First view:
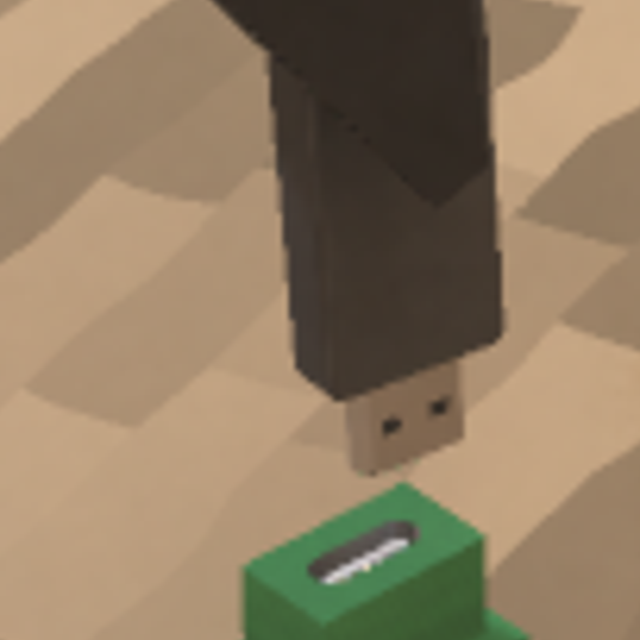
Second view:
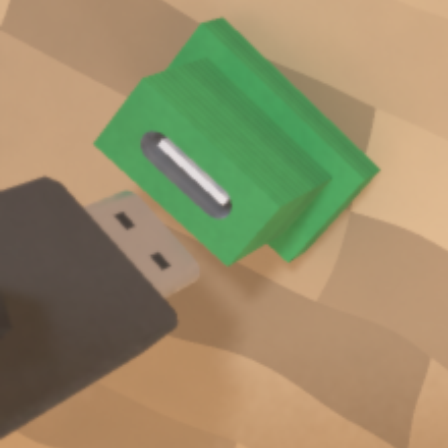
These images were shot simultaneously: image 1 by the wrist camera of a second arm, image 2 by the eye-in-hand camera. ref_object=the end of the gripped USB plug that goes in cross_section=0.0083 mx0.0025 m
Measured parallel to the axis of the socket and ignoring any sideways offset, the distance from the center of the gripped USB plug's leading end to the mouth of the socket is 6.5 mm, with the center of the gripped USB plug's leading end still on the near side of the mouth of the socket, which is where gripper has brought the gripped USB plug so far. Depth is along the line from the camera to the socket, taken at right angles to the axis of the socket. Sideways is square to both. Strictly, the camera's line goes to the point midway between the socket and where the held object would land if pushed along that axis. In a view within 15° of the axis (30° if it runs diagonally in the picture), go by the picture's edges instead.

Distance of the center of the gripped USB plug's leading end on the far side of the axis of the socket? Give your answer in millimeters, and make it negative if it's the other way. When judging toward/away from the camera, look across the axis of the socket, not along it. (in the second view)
0

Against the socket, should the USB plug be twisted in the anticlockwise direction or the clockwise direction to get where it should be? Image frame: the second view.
anticlockwise

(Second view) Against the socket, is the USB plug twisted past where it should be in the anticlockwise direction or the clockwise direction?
clockwise

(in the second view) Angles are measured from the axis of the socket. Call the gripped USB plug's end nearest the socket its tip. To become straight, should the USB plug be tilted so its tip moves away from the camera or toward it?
It should be tilted so its tip moves toward the camera.

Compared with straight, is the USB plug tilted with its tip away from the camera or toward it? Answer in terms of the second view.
It's tilted with its tip away from the camera.

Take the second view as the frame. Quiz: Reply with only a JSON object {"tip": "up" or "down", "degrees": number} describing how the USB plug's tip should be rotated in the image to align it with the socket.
{"tip": "up", "degrees": 2}

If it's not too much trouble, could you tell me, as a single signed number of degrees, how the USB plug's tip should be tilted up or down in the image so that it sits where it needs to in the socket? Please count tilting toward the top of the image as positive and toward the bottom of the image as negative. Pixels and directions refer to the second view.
+2°
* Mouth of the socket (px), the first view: [364, 551]
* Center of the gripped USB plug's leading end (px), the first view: [407, 453]
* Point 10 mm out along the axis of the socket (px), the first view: [362, 423]
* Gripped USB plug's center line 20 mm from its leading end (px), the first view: [387, 172]
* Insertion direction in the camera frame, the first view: [0.01, 0.80, 0.61]
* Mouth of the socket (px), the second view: [186, 175]
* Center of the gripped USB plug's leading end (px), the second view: [159, 236]
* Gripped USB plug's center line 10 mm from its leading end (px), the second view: [67, 279]
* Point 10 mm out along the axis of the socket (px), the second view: [96, 216]
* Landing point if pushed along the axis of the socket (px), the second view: [213, 209]
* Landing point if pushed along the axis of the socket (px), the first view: [408, 535]
